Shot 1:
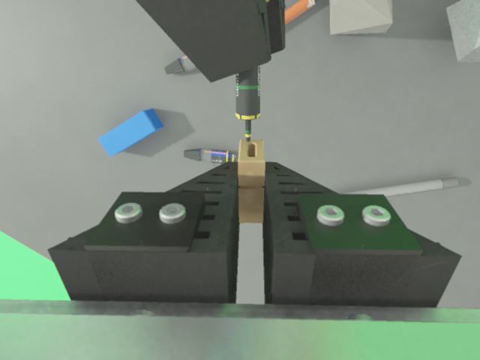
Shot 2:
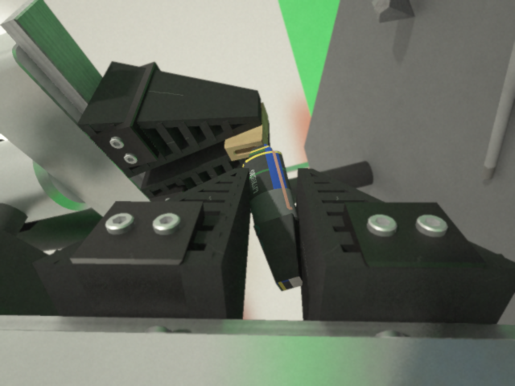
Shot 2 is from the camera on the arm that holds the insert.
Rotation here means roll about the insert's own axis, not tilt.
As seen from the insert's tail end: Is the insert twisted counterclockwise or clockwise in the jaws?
counterclockwise
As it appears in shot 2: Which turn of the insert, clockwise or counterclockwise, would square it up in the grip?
clockwise
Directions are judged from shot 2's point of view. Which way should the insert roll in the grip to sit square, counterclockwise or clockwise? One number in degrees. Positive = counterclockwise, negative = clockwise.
-17
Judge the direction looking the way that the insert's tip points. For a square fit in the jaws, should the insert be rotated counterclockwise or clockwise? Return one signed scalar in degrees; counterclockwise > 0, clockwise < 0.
-17
